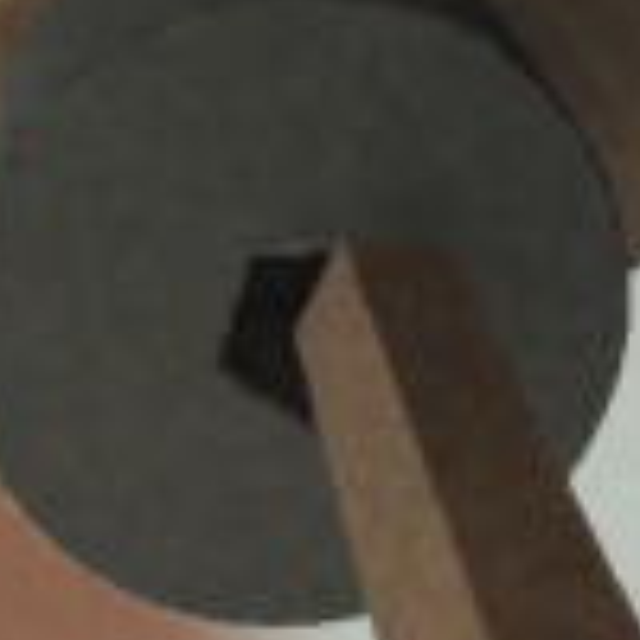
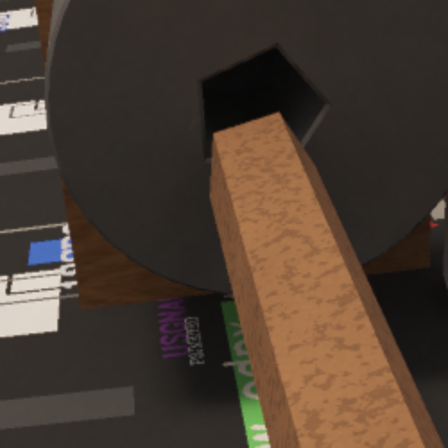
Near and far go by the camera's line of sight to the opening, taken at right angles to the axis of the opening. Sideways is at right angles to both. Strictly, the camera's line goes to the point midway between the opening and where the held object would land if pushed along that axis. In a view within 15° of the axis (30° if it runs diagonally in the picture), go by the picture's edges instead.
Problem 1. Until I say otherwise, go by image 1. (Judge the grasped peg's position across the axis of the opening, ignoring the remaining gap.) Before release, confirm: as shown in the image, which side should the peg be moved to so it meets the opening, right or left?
Left

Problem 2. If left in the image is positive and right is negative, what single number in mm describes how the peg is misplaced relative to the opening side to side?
-8 mm

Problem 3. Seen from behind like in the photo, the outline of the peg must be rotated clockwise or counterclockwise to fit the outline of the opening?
counterclockwise

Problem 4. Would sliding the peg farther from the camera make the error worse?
No

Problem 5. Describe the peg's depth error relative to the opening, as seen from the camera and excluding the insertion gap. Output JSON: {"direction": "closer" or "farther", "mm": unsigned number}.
{"direction": "closer", "mm": 2}
